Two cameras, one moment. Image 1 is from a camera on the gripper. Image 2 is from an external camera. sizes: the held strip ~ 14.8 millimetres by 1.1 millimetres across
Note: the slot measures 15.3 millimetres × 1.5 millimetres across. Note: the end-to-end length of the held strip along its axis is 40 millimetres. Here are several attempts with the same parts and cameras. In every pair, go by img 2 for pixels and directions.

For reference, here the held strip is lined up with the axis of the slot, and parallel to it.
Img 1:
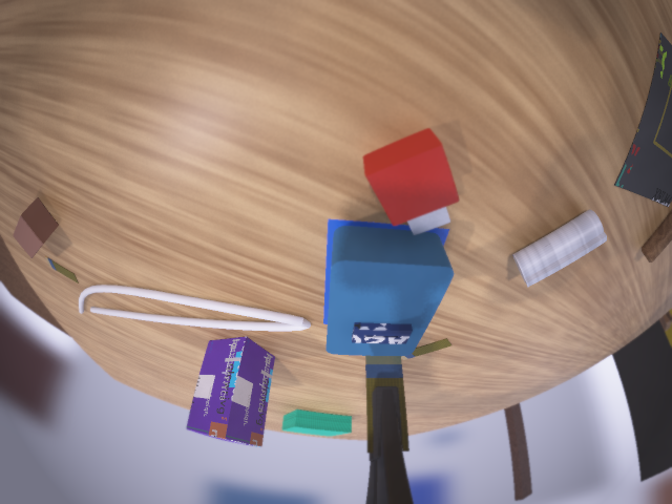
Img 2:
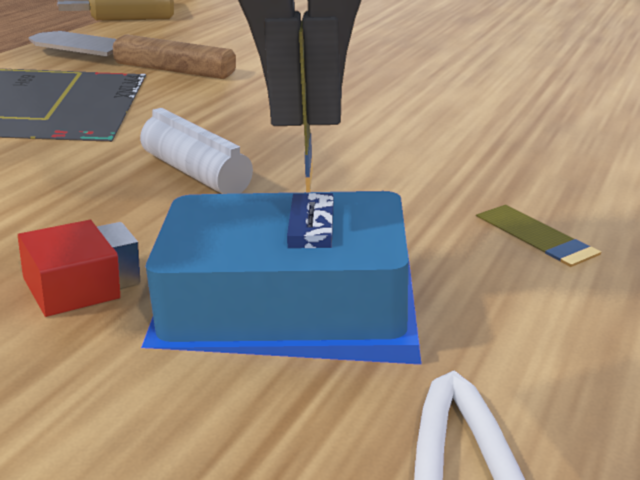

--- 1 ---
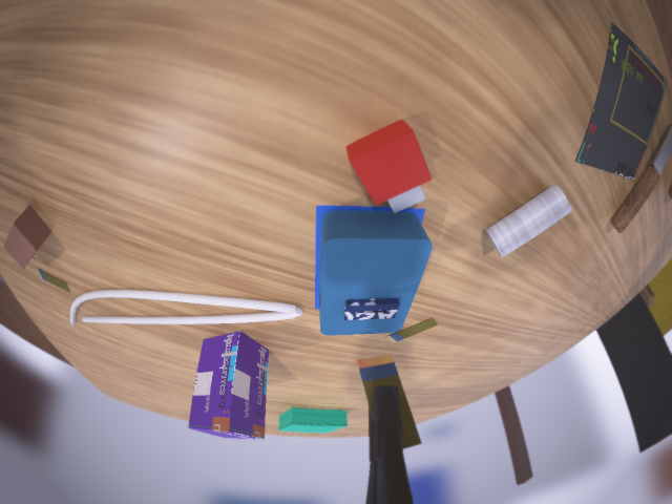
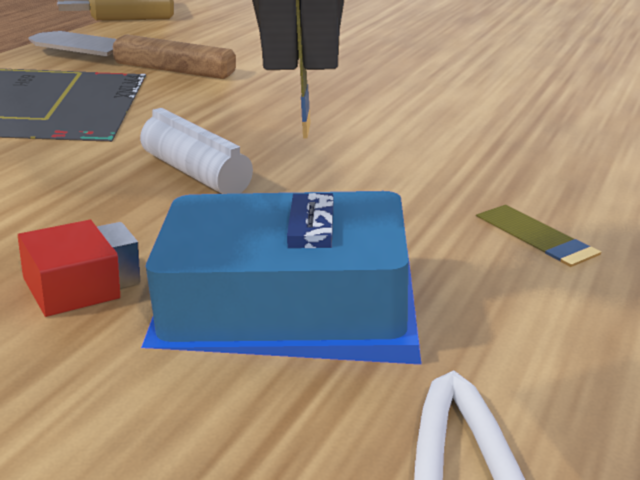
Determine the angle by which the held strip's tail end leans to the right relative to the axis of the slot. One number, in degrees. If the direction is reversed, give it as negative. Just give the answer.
-0.6

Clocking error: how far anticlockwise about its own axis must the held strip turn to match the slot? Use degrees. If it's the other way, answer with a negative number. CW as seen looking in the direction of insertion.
0.0

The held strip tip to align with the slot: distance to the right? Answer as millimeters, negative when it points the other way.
0.1

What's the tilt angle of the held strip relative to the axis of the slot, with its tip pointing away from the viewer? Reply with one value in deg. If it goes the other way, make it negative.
-6.5

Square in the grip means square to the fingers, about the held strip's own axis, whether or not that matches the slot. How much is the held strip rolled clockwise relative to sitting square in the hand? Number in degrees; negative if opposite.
0.2

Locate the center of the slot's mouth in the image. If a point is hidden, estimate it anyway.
[311, 213]

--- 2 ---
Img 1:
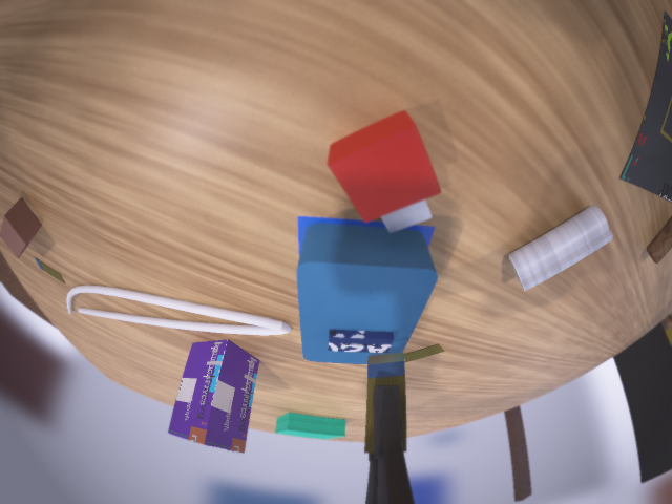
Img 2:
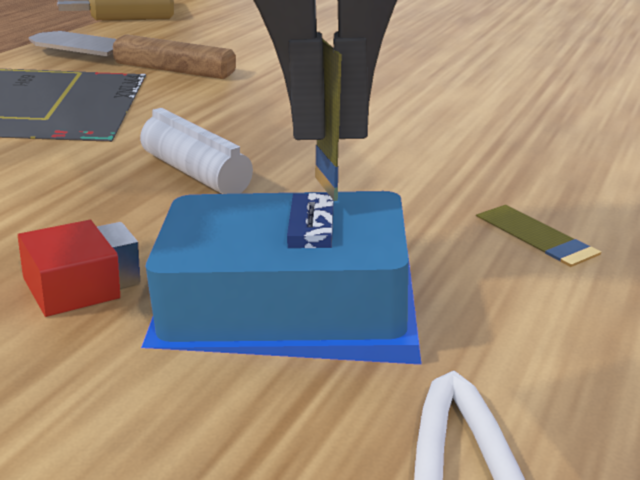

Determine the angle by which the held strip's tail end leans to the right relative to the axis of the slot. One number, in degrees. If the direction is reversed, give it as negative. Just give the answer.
3.0

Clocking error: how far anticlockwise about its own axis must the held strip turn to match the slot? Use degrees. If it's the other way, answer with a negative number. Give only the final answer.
-21.7

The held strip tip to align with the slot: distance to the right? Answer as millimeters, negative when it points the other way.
-4.3

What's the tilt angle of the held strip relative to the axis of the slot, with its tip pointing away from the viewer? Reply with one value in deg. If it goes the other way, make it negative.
2.7

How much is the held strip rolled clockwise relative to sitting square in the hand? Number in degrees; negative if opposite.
-21.6

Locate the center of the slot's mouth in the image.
[311, 213]

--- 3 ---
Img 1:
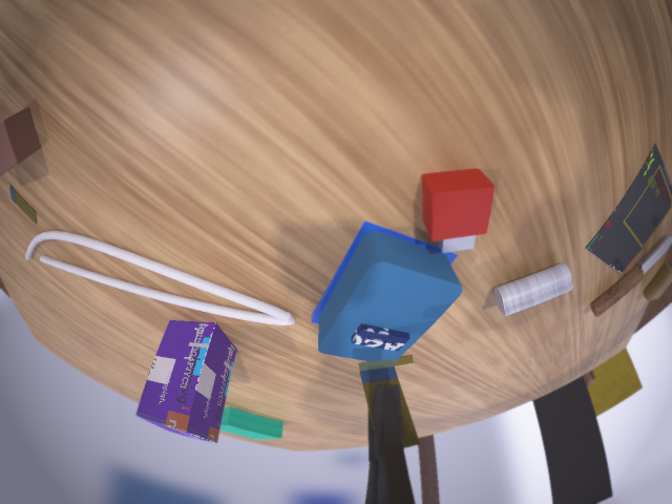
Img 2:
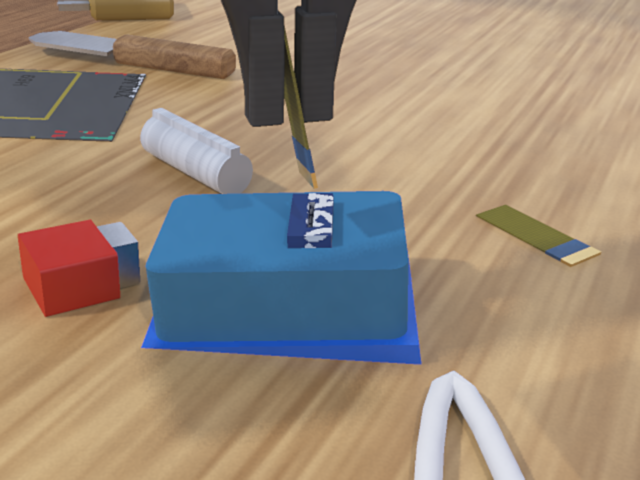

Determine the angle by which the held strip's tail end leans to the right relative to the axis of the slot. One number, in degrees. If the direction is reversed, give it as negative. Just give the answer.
-8.4

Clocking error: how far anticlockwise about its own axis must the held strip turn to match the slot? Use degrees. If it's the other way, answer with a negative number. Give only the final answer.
-18.0

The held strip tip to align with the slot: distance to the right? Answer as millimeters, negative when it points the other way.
0.3

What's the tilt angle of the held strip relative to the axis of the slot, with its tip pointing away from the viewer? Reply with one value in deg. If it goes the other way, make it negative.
-4.5

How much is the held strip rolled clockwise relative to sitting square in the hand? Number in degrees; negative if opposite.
0.8

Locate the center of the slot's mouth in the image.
[311, 213]
